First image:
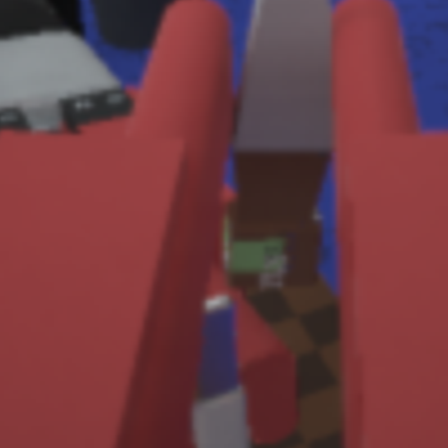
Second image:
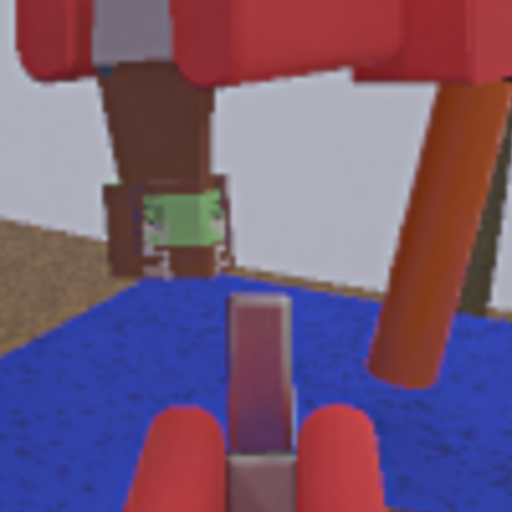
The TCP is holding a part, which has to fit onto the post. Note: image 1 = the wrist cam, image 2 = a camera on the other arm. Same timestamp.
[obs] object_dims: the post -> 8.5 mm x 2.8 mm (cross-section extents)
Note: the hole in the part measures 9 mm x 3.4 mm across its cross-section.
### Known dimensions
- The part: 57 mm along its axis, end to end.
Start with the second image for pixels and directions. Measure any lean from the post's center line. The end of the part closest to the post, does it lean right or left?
It leans right.
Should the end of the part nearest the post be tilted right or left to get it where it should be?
left
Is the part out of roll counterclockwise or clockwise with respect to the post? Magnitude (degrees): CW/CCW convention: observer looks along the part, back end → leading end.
clockwise, 20 degrees
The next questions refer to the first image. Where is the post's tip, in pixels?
(208, 303)
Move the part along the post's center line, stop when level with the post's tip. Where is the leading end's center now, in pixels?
(270, 285)
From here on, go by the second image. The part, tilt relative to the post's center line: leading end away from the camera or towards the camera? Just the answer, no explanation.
towards
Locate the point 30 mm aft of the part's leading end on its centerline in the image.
(152, 38)
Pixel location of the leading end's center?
(172, 274)
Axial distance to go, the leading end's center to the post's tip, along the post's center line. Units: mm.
2.8 mm
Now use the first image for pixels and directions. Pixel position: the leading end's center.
(269, 272)
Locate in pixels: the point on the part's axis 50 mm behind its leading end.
(293, 5)
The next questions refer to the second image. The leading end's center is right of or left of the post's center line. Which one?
left
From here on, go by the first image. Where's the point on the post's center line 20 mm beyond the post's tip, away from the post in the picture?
(200, 206)
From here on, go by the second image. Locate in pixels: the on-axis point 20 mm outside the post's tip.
(254, 139)
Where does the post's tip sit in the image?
(258, 296)
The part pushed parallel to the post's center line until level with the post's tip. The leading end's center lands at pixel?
(173, 296)
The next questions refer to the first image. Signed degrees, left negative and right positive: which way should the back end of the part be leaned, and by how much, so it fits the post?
-5°
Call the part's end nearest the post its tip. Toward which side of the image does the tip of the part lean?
Left
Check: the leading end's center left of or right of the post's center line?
right
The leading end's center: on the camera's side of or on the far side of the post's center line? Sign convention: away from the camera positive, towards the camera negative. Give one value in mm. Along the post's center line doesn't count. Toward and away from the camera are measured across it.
4.1
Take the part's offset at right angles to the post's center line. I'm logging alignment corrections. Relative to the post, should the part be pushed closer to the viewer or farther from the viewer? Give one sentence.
It should be pushed closer to the viewer.
